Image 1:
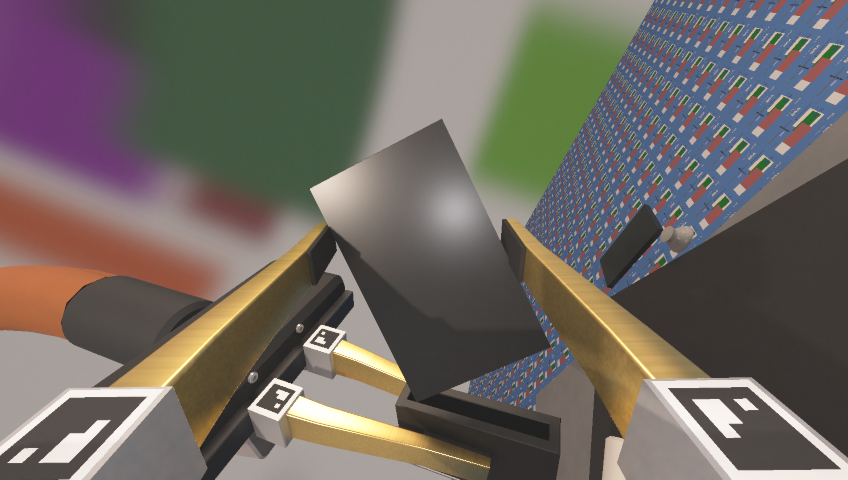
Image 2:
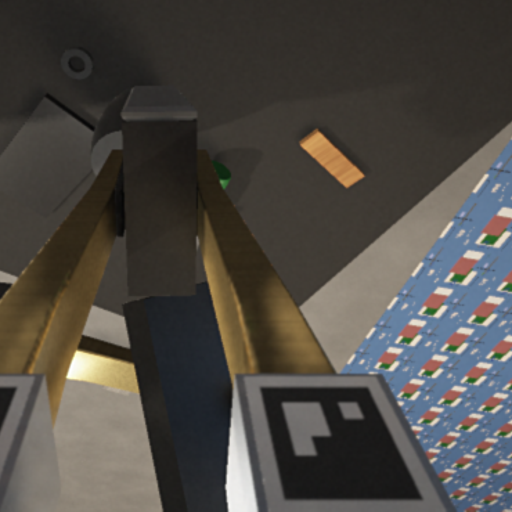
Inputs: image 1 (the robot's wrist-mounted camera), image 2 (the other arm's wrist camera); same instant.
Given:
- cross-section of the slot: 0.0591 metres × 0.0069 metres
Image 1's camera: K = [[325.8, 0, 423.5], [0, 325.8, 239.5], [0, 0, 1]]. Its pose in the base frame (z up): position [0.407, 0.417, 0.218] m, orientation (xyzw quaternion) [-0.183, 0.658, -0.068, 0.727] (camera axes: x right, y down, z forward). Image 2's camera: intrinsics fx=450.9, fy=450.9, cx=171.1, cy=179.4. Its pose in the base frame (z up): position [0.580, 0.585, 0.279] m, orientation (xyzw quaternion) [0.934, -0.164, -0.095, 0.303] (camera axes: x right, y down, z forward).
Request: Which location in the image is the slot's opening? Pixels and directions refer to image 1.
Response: [474, 410]

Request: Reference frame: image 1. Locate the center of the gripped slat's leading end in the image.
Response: [481, 371]

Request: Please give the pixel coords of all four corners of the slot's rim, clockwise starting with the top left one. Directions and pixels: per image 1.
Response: [413, 386], [549, 423], [548, 439], [407, 398]

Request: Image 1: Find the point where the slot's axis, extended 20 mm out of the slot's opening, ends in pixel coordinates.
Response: [474, 376]

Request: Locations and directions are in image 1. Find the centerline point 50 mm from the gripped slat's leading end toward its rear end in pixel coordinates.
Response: [427, 262]

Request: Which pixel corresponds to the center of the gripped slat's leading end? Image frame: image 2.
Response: [173, 290]

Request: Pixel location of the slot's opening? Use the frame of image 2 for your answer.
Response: [158, 238]

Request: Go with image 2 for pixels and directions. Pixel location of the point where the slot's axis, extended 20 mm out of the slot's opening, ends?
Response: [159, 298]

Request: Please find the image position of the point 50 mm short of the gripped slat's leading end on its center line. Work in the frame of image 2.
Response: [212, 463]

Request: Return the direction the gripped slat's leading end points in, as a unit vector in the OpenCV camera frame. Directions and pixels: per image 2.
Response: [-0.22, -0.95, 0.22]

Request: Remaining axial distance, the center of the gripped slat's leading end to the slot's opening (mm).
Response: 18 mm

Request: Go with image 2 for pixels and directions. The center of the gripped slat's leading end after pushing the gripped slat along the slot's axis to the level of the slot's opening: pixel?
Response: [173, 235]

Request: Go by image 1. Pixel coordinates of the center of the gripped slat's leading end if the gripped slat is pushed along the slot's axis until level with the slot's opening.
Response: [481, 402]

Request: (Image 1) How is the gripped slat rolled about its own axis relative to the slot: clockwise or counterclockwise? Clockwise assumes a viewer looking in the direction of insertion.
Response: counterclockwise

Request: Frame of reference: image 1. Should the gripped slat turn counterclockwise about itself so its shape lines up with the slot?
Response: no

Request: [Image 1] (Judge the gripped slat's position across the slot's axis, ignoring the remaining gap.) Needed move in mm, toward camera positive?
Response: 4 mm

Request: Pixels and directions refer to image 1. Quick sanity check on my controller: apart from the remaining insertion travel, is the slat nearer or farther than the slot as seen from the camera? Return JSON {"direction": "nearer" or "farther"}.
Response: {"direction": "farther"}

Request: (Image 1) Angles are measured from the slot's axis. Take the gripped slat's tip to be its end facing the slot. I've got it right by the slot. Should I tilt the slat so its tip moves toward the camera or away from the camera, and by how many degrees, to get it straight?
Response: Tip away from the camera, 19°

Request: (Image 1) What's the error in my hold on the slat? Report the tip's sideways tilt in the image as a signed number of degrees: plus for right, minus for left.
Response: 25°

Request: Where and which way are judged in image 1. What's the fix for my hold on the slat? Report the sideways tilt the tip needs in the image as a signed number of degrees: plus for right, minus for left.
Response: -25°

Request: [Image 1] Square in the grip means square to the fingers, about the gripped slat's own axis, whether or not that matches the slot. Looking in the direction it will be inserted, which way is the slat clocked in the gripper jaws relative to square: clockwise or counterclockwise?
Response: Clockwise

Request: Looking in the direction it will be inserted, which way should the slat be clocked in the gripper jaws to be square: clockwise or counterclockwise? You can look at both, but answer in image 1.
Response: Counterclockwise

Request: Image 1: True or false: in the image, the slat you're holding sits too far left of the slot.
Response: False

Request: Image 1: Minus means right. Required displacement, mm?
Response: 3 mm

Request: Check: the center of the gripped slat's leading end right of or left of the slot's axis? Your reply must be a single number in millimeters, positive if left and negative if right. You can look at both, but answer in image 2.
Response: -4

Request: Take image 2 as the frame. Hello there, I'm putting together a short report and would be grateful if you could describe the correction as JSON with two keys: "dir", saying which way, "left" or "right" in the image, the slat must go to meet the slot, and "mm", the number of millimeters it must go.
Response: {"dir": "left", "mm": 4}

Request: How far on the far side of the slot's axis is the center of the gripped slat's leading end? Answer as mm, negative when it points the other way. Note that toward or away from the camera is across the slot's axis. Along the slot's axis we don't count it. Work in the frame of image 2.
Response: 2

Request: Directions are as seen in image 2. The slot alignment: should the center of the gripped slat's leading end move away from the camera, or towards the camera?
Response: towards

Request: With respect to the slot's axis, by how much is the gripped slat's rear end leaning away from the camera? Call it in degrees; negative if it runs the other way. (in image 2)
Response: -29

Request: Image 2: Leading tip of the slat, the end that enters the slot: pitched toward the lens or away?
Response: Away
